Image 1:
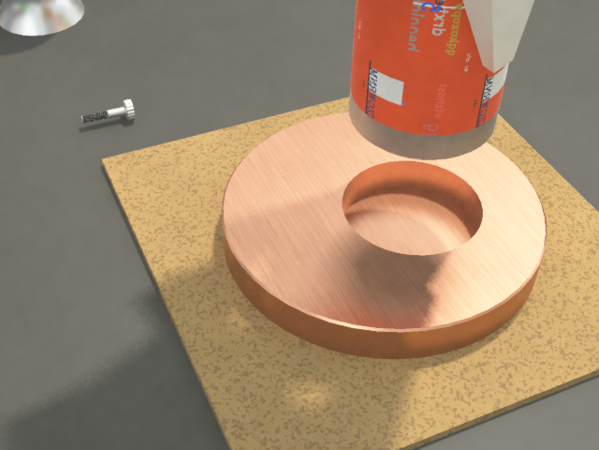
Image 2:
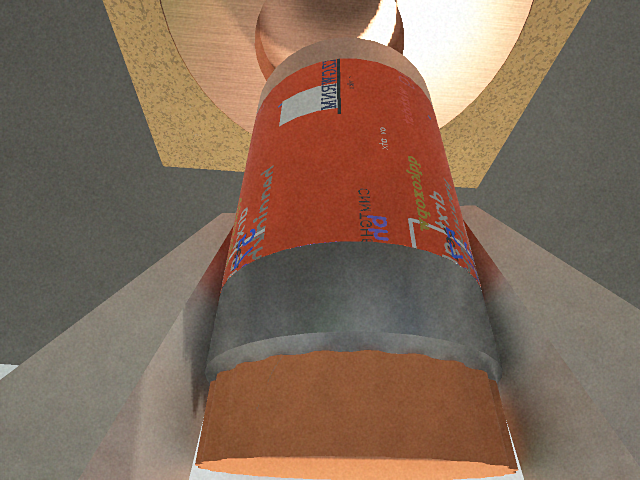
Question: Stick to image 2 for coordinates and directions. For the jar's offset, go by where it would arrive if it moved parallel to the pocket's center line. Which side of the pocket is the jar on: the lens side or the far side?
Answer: the far side
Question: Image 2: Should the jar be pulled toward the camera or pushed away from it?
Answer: pulled
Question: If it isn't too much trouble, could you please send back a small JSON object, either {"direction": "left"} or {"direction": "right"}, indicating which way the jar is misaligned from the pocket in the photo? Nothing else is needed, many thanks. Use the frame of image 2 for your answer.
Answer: {"direction": "right"}
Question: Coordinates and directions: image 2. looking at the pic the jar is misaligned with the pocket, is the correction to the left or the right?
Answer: to the left
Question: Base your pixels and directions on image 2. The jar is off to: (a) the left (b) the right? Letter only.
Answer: b
